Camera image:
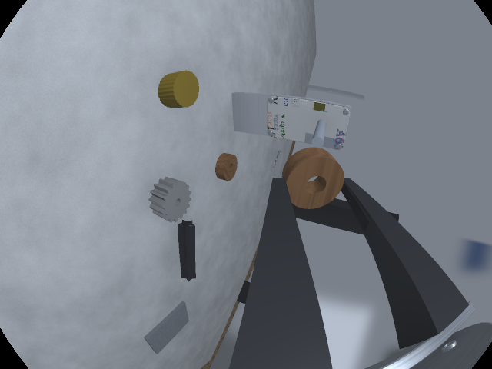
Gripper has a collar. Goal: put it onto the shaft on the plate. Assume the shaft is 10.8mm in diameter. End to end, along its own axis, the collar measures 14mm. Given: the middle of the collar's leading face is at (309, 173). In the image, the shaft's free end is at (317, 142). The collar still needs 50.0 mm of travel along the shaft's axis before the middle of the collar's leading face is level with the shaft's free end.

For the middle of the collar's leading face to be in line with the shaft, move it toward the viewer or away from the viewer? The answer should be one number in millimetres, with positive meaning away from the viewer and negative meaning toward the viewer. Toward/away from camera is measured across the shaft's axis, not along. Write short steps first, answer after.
Leading end at (309, 173), shaft at (317, 142)
Gap along the axis ≈ 50.0 mm
Pushed straight on, it lands at (317, 144)
Its miss has a component of 1.7 px away from the viewer
Scale that way ≈ 1.04 px/mm
Offset = 1.7 / 1.04 = 1.6 mm
Answer: -1.6
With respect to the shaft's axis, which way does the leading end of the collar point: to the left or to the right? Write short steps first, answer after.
Leading end at (309, 173)
10 mm back along its center line: (314, 181)
If it were straight, that would be at (307, 181)
The difference has a component of 6.7 px to the right
At about 1.65 px/mm, that's 6.7 / 1.65 = 4.1 mm
Its back end leans asin(4.1 / 10) = 24° that way, so its leading end points to the left
Answer: Left
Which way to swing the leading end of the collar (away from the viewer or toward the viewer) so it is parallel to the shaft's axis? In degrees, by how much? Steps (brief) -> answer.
Leading end at (309, 173)
10 mm back along its center line: (314, 181)
If it were straight, that would be at (307, 181)
The difference has a component of 1.0 px toward the viewer
At about 1.38 px/mm, that's 1.0 / 1.38 = 0.7 mm
Its back end leans asin(0.7 / 10) = 4° that way, so its leading end points away from the viewer
Answer: 4° toward
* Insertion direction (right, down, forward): [0.41, -0.55, 0.73]
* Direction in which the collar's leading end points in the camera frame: [0.00, -0.56, 0.83]
